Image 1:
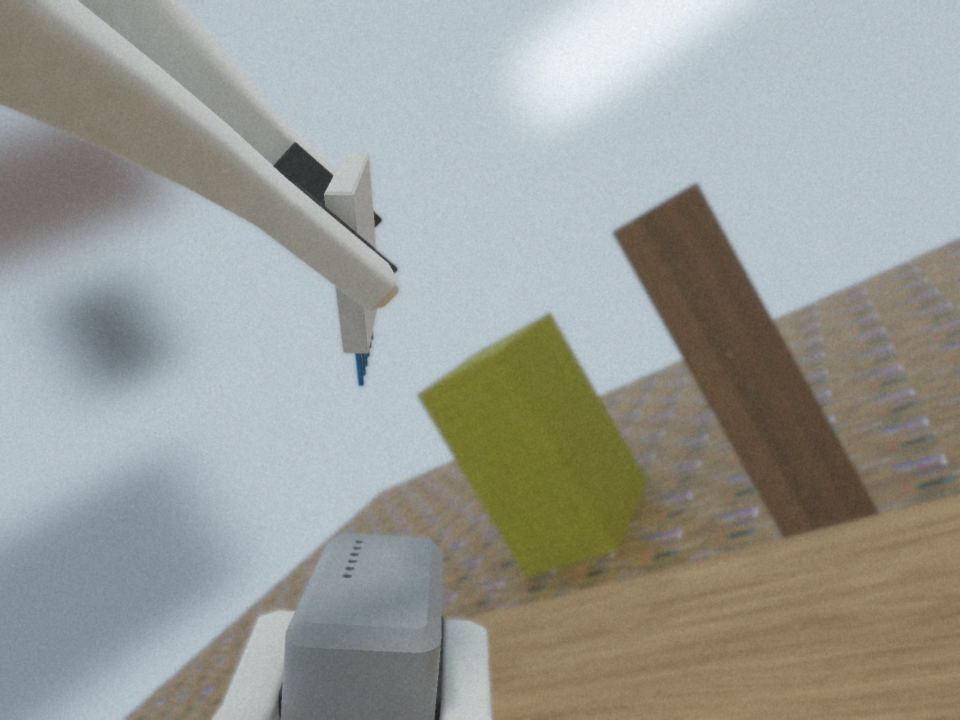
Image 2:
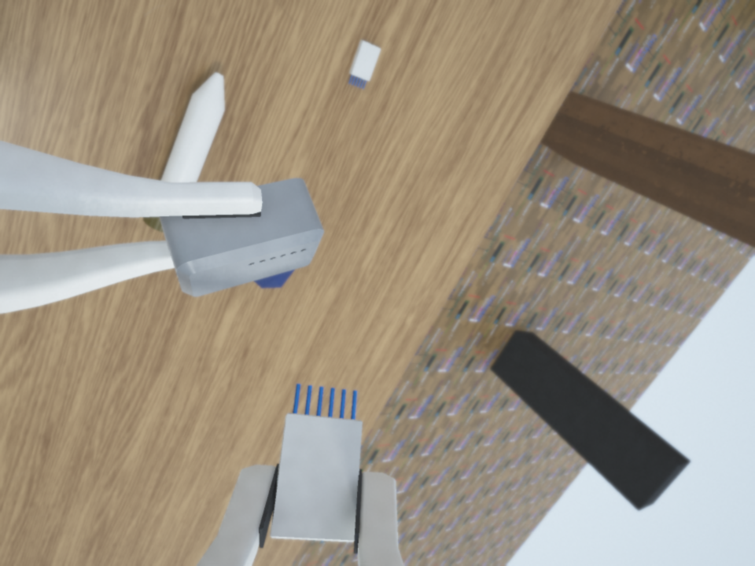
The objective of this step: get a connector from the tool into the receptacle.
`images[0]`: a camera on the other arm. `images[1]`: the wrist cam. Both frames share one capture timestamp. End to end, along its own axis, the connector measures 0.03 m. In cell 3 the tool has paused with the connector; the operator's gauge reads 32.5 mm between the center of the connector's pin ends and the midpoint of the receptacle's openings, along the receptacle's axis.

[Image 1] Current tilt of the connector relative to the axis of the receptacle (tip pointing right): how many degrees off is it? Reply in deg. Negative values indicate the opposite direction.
7.5

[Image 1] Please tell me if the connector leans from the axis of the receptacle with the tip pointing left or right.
Right

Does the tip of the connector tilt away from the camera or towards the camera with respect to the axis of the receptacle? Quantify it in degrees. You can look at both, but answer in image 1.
Away, 26.8°

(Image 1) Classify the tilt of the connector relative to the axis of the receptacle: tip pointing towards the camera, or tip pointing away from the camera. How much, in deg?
Away, 26.8°

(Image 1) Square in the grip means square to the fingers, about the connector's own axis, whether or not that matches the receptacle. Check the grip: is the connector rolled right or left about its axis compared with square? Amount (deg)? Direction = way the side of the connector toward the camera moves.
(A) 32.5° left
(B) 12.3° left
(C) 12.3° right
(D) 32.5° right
B

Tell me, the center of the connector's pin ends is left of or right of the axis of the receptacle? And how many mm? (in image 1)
Left, 0.1 mm
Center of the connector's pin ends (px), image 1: (366,360)
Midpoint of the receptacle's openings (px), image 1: (353,557)
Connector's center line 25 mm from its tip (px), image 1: (351,207)
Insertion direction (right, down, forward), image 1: [-0.09, 0.99, 0.12]
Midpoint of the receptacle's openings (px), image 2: (278,257)
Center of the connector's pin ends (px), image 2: (327,387)
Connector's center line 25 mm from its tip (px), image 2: (314,511)
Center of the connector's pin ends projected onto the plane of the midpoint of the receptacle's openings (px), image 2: (278,256)
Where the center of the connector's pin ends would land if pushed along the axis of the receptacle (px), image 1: (353,556)
